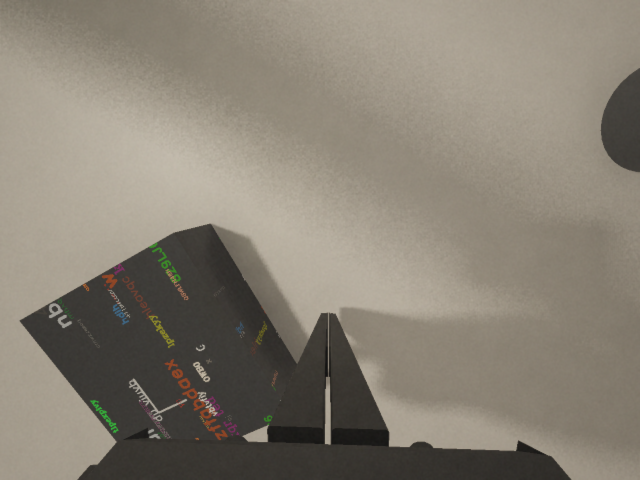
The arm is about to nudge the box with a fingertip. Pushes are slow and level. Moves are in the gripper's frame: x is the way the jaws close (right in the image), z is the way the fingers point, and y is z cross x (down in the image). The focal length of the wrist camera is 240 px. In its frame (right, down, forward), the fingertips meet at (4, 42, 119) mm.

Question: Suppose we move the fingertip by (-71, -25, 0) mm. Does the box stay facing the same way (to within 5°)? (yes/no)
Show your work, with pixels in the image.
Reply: The push goes from (328, 324) to (182, 274).
In the image, it goes mostly left.
The center of mass is at (178, 347).
The push's line passes above the center of mass.
Pushing left, above the center of mass, turns it counterclockwise.
Answer: no

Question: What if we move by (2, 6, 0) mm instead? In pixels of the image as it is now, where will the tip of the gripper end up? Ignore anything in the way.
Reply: (332, 335)

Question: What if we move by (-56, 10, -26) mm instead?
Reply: (189, 379)
